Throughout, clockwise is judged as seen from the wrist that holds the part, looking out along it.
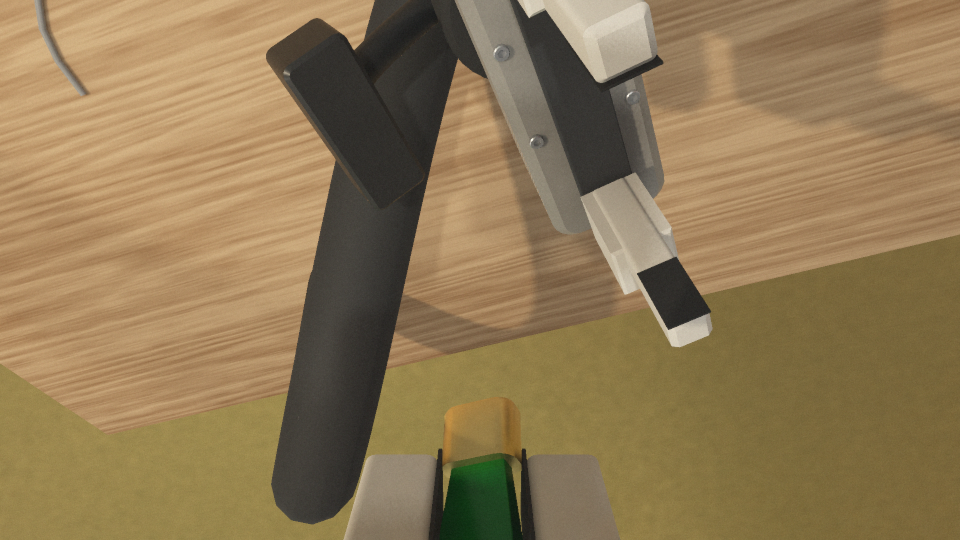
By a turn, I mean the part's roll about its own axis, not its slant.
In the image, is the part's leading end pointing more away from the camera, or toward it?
away
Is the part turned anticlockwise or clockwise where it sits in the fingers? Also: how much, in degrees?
24° anticlockwise
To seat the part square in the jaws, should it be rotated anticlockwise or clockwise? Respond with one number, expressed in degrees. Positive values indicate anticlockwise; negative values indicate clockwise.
-24
